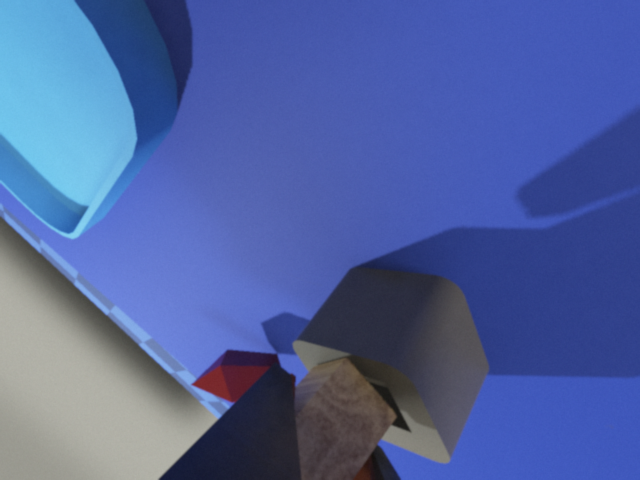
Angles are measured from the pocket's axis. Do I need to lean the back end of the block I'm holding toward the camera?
No.
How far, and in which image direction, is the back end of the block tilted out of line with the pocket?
6° to the left
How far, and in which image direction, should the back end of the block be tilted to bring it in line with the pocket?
6° to the right
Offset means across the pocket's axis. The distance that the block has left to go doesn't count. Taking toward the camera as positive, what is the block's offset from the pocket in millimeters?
3.3 mm
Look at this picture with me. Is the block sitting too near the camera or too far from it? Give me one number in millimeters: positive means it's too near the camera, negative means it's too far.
+3.3 mm
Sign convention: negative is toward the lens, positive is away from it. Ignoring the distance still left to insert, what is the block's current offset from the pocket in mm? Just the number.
-3.3
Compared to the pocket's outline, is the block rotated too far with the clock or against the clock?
against
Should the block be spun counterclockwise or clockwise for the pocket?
Clockwise
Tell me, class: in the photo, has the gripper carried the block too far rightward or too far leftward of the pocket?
It has carried it too far leftward.
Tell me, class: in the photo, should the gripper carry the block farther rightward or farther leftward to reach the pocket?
It should carry it farther rightward.
